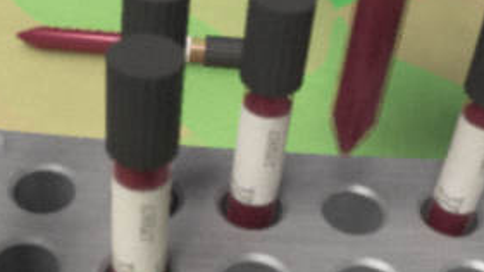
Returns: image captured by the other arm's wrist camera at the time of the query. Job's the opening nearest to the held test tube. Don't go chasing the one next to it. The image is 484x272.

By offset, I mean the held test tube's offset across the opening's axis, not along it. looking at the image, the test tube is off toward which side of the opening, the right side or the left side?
the left side

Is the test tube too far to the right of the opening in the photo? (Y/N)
N

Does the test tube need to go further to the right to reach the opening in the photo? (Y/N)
Y

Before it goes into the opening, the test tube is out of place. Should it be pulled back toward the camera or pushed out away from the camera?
Pushed out

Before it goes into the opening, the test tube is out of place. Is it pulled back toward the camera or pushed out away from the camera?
Pulled back

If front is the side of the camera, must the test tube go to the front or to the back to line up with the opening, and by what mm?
To the back, 3.1 mm.
